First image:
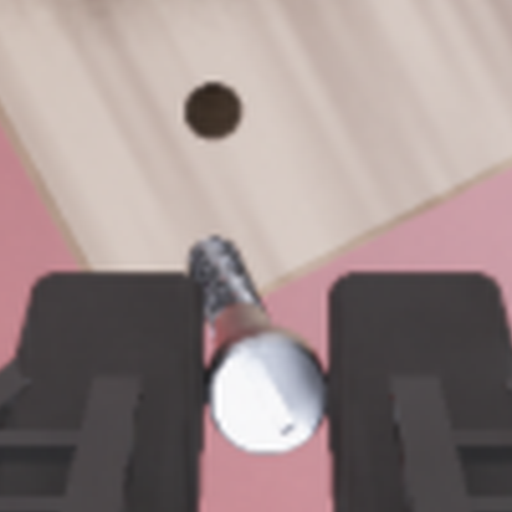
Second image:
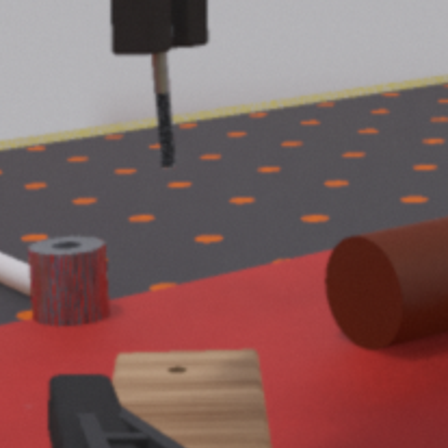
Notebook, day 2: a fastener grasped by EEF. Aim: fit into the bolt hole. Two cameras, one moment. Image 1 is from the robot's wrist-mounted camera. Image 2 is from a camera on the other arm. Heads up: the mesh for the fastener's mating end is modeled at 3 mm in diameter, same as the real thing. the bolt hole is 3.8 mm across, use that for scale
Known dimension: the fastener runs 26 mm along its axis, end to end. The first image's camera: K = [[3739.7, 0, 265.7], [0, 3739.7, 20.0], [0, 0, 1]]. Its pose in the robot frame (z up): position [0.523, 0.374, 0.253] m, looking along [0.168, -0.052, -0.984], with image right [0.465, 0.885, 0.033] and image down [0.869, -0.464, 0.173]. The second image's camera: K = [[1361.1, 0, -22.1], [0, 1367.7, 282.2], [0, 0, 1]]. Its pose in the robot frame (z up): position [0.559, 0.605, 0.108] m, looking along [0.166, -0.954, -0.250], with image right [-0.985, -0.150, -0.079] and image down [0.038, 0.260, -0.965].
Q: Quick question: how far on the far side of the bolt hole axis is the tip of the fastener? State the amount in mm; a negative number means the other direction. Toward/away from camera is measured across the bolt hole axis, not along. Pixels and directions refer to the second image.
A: 0.8

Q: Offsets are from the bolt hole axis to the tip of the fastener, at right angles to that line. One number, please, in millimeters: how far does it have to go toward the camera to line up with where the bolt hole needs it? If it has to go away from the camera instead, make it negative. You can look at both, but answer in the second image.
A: +0.8 mm

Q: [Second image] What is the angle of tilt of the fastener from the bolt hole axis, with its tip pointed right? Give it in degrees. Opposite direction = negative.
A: 2

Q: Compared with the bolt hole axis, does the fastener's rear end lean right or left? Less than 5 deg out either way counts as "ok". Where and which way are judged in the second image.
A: ok

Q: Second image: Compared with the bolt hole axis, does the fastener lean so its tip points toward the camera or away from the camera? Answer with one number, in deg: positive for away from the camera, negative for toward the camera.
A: 4

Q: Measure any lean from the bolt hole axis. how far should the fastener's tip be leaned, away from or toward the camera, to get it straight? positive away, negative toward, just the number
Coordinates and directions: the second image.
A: -4°

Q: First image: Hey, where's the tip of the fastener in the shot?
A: [213, 262]

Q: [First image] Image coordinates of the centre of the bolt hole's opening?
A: [213, 111]

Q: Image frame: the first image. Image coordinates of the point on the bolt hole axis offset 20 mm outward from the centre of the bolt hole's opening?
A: [220, 180]

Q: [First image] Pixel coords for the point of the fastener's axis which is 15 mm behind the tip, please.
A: [244, 336]

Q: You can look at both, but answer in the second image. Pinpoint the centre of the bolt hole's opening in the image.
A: [177, 370]

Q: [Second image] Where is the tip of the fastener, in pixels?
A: [168, 167]

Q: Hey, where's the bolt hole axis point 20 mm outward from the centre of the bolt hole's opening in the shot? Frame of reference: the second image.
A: [172, 267]

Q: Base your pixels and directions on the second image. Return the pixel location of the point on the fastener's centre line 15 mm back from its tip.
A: [161, 86]

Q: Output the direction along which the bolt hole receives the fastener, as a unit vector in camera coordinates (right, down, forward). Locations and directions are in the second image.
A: [0.08, 0.96, 0.25]

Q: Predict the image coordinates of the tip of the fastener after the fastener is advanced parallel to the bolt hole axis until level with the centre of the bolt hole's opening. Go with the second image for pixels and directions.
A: [177, 368]

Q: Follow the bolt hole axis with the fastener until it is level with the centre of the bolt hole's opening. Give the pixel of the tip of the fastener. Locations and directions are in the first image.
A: [201, 116]
